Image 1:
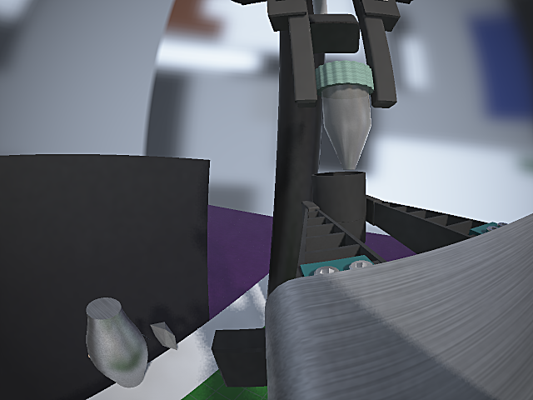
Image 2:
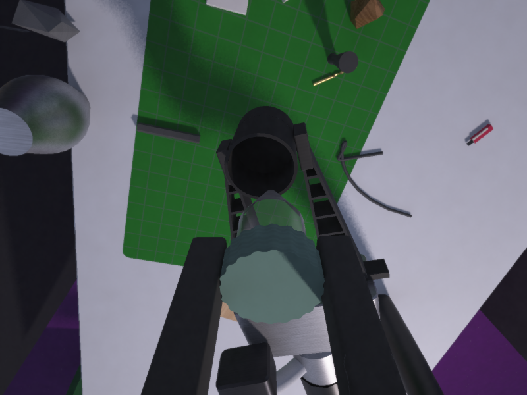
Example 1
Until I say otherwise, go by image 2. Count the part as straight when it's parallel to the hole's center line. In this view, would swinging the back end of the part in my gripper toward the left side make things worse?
No
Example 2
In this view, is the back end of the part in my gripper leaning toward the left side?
No
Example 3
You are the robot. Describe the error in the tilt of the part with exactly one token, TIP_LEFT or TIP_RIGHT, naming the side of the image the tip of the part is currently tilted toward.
TIP_LEFT
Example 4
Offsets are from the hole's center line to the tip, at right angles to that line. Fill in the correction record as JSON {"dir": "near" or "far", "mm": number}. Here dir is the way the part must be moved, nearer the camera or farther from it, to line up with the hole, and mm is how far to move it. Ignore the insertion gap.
{"dir": "near", "mm": 12.0}
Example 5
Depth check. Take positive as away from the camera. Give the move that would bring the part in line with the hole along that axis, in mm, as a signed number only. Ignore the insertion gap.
-12.0
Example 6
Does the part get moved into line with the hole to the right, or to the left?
left
